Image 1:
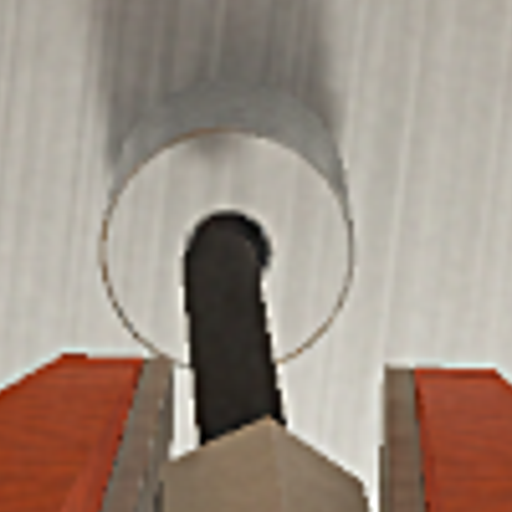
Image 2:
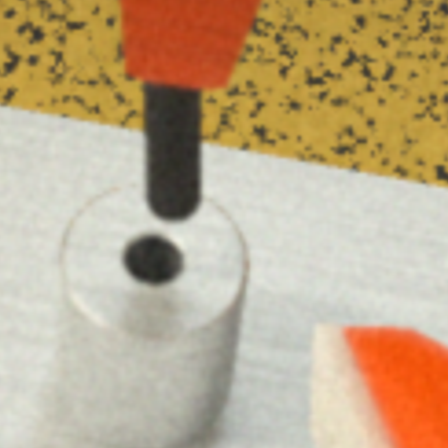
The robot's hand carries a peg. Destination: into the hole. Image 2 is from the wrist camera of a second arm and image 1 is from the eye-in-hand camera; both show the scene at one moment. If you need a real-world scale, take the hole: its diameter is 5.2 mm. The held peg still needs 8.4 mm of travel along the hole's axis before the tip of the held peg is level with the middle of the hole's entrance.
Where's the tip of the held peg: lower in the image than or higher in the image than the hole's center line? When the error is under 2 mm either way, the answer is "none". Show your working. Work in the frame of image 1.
Tip at (219, 266), hole at (227, 253)
Gap along the axis ≈ 8.4 mm
Pushed straight in, it lands at (221, 235)
Its miss has a component of 17.4 px up in the image
Scale that way ≈ 15.2 px/mm
Offset = 17.4 / 15.2 = 1.1 mm
So: none
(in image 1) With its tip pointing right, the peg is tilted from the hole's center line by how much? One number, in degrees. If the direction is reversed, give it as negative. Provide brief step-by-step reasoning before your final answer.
Tip at (219, 266)
30 mm back along its center line: (242, 432)
If it were straight, that would be at (212, 400)
The difference has a component of 29.4 px right
At about 19.37 px/mm, that's 29.4 / 19.37 = 1.5 mm
Its back end leans asin(1.5 / 30) = 3° that way, so its tip points left
So: -3
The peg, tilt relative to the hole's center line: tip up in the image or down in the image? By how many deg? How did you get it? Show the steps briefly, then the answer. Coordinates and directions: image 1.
Tip at (219, 266)
30 mm back along its center line: (242, 432)
If it were straight, that would be at (212, 400)
The difference has a component of 32.9 px down in the image
At about 18.78 px/mm, that's 32.9 / 18.78 = 1.8 mm
Its back end leans asin(1.8 / 30) = 3° that way, so its tip points up in the image
So: Up, 3 degrees
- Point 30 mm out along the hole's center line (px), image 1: (222, 377)
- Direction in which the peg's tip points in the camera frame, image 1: [-0.09, -0.19, 0.98]
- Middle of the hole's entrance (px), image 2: (154, 257)
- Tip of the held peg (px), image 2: (173, 198)
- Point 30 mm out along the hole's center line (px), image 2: (174, 41)
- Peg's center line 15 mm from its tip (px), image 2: (172, 97)
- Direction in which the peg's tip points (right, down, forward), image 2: [0.03, 0.60, 0.80]
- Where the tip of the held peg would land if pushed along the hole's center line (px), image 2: (167, 254)
